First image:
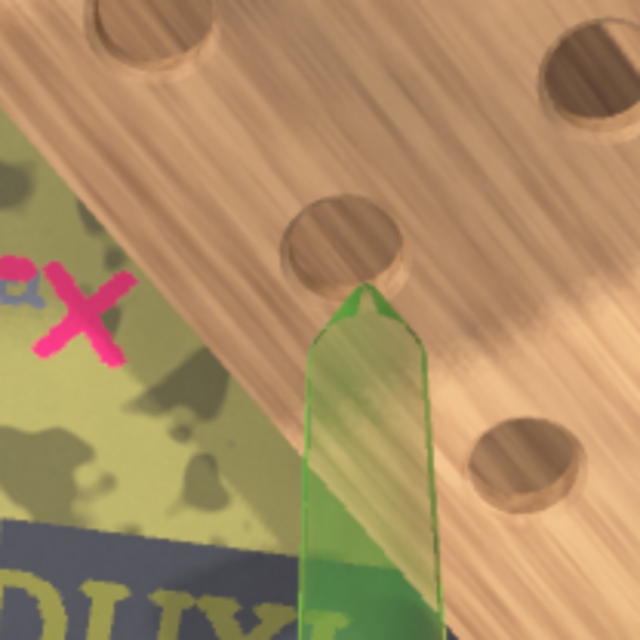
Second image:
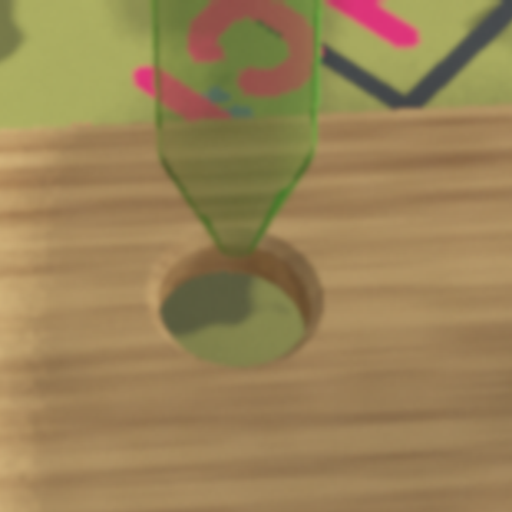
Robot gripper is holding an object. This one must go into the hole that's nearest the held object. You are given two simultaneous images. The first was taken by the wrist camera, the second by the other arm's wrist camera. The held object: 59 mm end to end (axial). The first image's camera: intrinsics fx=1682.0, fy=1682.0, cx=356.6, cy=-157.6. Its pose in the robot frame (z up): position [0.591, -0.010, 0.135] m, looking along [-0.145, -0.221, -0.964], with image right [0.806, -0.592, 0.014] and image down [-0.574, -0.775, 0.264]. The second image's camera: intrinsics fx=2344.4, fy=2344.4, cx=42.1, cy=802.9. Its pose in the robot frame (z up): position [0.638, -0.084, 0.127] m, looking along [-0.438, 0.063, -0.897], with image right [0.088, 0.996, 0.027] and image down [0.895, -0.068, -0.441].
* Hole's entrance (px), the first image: x=346, y=255
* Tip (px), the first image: x=366, y=295
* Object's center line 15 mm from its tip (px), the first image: x=368, y=441
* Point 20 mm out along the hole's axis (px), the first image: x=348, y=409
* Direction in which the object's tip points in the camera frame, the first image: [-0.01, -0.38, 0.93]
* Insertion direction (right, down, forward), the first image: [-0.01, -0.26, 0.96]
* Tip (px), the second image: x=236, y=244
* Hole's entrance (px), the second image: x=235, y=296
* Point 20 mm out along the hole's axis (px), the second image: x=275, y=41
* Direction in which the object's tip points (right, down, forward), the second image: [0.07, 0.50, 0.86]
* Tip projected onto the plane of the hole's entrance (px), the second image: x=225, y=314
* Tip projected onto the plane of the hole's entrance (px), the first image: x=364, y=253
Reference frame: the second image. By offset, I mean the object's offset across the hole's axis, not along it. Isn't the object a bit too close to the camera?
Yes
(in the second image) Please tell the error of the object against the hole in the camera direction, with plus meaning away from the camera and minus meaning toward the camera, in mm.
-1.4 mm
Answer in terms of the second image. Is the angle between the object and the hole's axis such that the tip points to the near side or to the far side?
Near side
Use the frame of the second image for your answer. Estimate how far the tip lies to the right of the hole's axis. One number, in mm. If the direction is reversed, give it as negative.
-0.4
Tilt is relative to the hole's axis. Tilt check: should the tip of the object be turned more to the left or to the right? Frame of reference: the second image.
left
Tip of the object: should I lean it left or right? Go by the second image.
Left.
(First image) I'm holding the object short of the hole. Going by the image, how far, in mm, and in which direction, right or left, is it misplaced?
1.4 mm, right
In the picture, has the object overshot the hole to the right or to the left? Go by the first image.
It has overshot to the right.
